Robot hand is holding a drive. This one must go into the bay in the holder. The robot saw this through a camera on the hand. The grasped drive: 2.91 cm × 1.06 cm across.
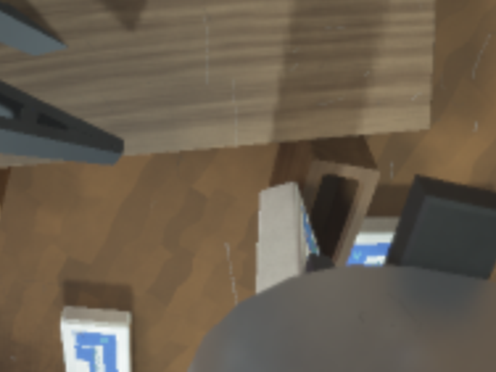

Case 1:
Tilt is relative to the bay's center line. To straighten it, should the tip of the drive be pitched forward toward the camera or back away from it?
The tip should be pitched forward toward the camera.
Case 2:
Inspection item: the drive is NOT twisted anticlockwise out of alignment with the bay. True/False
False
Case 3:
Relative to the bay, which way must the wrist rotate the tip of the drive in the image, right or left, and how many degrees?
Left, 3.0 degrees
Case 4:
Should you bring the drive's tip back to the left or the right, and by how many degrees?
The left, 3.0°
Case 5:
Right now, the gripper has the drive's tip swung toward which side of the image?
Right
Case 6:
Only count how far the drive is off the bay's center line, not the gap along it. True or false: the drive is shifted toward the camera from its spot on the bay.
True
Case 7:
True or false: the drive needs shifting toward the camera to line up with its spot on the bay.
False
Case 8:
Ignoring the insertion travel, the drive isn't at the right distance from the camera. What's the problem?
It's too close to the camera.
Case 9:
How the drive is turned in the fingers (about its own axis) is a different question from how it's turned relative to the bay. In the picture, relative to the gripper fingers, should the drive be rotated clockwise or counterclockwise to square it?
It should be rotated clockwise.
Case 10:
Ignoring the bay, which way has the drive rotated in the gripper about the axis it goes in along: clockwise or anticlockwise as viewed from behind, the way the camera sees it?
anticlockwise
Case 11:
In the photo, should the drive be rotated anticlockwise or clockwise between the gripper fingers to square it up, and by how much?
It should be rotated 30.5° clockwise between the fingers.
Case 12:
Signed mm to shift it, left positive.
-10 mm
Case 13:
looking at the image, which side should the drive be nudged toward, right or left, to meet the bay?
right
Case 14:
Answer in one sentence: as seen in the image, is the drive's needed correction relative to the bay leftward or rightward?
Its needed correction is rightward.
